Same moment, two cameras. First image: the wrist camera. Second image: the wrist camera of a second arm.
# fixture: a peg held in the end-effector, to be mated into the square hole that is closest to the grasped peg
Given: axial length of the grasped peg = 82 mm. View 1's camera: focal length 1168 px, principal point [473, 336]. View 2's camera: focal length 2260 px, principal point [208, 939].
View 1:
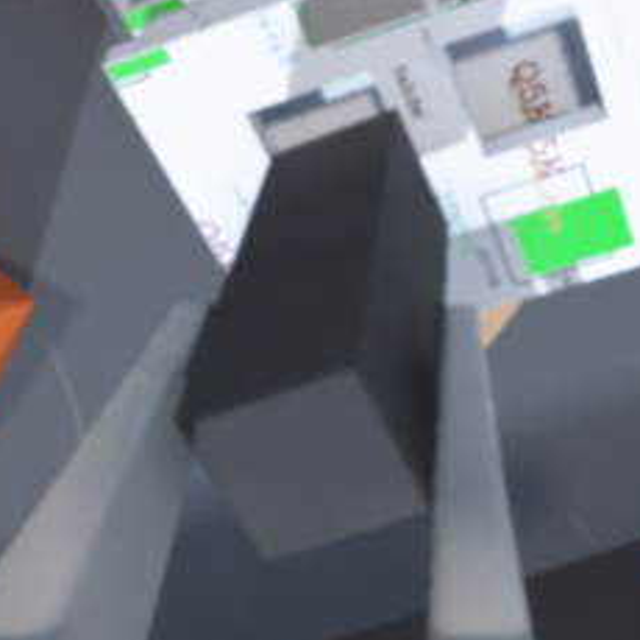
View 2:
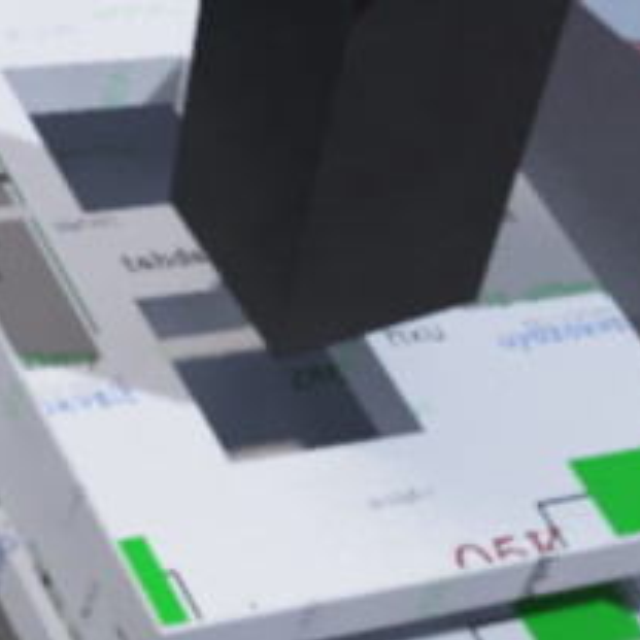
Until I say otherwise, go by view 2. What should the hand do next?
Swing the peg's tail end 6.3° right and 5.8° to the far side, pivoting on its tip. Twist it 2.5° clockwise, as seen from its tail end. Move the peg 6.0 mm to the near side. Then push it straight in.
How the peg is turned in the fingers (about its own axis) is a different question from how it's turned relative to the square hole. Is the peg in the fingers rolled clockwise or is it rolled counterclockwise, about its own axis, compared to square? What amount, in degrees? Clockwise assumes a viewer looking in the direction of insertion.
21.5° counterclockwise
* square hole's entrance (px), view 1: [332, 148]
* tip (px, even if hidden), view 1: [362, 188]
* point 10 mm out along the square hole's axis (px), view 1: [330, 176]
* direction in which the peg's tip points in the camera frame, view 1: [0.00, -0.53, 0.85]
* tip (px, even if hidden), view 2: [321, 258]
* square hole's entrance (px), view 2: [280, 365]
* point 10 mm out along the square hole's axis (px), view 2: [307, 295]
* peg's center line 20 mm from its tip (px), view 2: [355, 106]
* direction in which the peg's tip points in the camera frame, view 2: [-0.13, 0.49, 0.86]
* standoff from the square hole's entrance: 10.5 mm
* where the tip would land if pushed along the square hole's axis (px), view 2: [292, 332]
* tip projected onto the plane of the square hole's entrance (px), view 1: [363, 157]
